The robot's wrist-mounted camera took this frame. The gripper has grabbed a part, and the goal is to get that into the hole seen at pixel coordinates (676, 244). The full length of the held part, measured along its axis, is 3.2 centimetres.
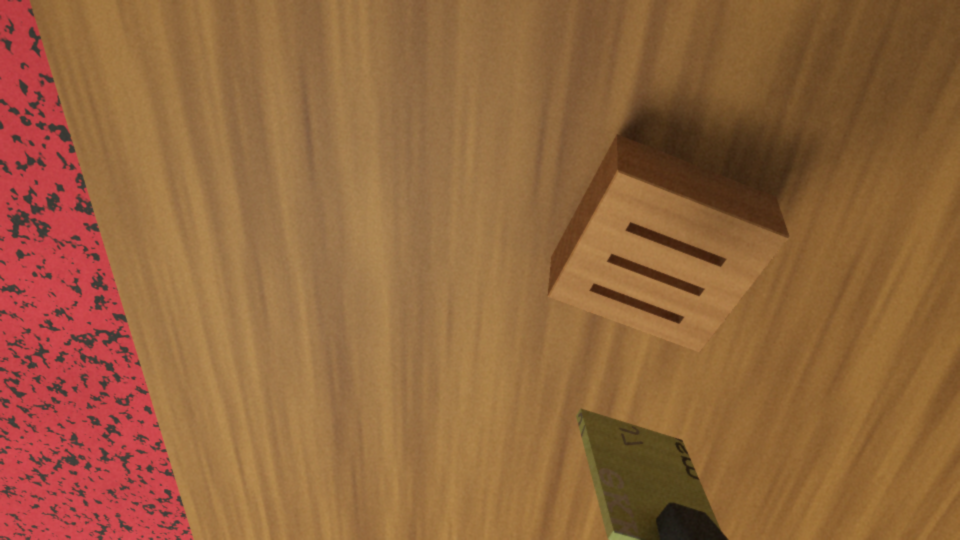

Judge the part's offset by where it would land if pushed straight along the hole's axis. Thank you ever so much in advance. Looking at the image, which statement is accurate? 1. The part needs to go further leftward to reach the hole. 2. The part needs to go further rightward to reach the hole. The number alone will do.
2
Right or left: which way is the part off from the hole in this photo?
It's off to the left.
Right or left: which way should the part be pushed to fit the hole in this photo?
It should be pushed to the right.
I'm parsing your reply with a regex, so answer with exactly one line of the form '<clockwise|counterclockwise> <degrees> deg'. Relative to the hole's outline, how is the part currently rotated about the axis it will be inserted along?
clockwise 3 deg
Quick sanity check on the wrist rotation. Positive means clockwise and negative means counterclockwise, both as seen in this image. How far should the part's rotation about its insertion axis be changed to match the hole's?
-3°
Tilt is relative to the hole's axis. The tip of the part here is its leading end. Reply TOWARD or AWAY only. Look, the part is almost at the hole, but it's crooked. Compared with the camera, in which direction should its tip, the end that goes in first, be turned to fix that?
TOWARD
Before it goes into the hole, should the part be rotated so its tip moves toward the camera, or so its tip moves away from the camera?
It should be rotated so its tip moves toward the camera.
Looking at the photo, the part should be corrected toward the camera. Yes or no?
Yes
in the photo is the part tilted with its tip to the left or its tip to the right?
left
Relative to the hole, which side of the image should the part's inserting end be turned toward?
Right
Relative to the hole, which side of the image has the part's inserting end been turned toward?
Left
